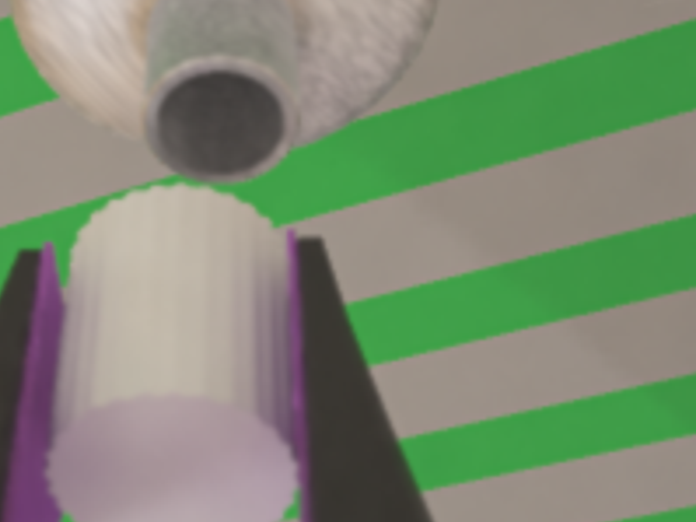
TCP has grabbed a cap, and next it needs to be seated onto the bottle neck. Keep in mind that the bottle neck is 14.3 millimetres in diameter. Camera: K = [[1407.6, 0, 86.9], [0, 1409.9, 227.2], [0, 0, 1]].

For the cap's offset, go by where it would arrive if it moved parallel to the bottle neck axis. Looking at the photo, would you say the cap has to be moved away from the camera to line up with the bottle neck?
No
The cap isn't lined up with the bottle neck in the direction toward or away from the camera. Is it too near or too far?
Too far
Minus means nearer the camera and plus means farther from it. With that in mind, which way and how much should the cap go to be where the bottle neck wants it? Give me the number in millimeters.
-11.1 mm
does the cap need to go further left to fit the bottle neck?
no
